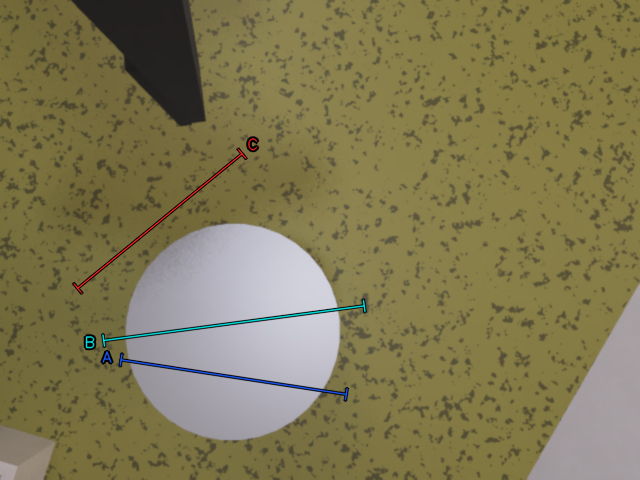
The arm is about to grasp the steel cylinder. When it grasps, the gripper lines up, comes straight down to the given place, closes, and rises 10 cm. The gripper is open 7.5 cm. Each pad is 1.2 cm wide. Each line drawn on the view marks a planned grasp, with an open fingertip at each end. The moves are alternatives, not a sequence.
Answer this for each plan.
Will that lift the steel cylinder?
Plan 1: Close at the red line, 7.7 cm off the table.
No.
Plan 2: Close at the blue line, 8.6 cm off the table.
No.
